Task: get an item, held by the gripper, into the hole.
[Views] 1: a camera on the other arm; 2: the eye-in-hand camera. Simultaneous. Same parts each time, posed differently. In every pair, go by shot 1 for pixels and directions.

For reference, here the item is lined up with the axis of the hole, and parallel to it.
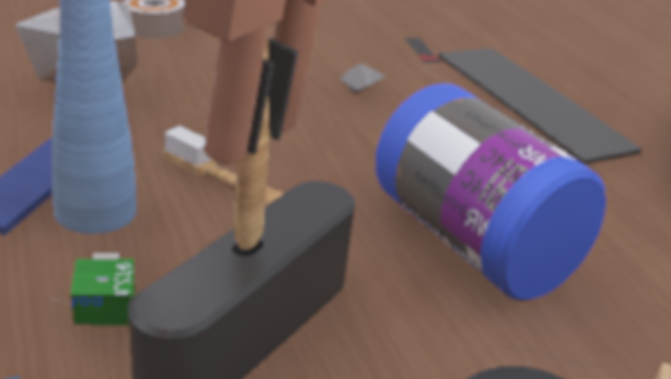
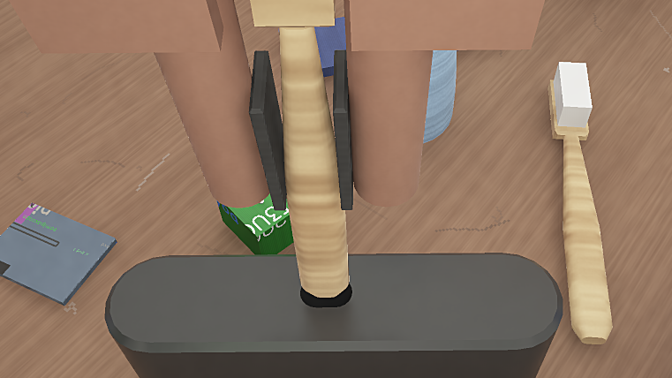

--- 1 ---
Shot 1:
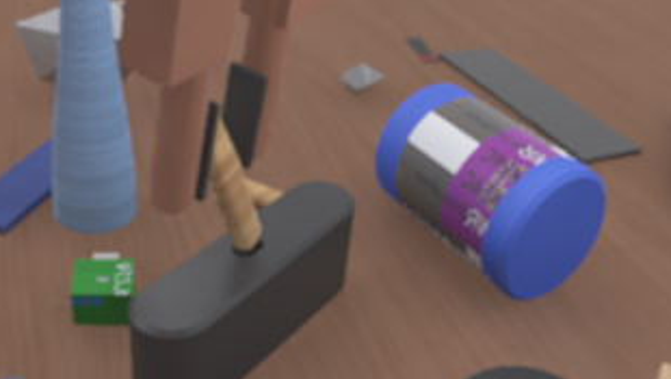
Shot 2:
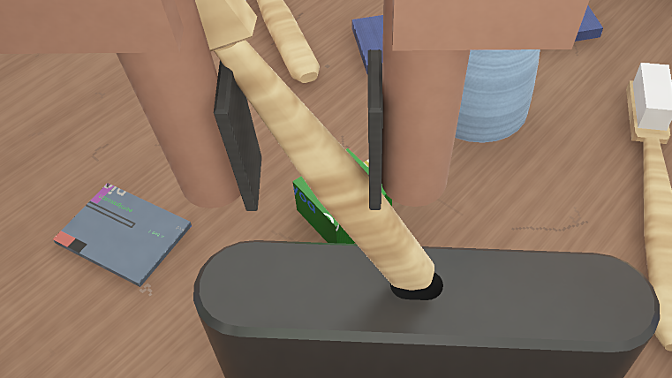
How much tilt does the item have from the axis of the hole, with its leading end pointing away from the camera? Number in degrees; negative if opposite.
21.4

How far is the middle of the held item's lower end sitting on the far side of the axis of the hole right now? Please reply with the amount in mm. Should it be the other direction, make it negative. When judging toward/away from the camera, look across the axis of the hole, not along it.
0

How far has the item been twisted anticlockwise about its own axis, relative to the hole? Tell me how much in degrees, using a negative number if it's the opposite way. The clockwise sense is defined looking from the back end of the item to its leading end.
-2.7

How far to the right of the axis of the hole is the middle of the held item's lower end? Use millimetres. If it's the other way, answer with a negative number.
0

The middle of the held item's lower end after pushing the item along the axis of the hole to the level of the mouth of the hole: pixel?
(248, 246)

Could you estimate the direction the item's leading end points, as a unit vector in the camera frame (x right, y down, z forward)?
[0.25, 0.65, 0.72]
